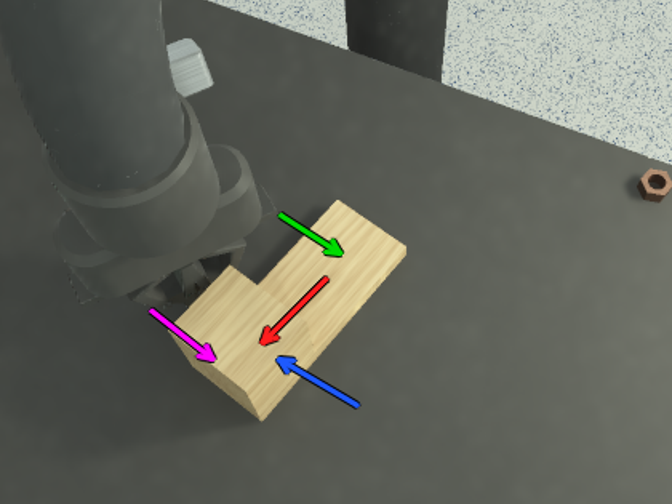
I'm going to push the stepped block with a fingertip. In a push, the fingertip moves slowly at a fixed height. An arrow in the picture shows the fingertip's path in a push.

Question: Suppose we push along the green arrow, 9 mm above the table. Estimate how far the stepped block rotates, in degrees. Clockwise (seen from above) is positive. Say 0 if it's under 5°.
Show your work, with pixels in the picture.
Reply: The push goes from (280, 215) to (340, 253).
In the picture, it goes mostly right.
The center of mass is at (268, 326). Projected to the push's height, it's at (271, 336).
The push's line passes above the center of mass.
Pushing right, above the center of mass, turns it clockwise.
Answer: 22
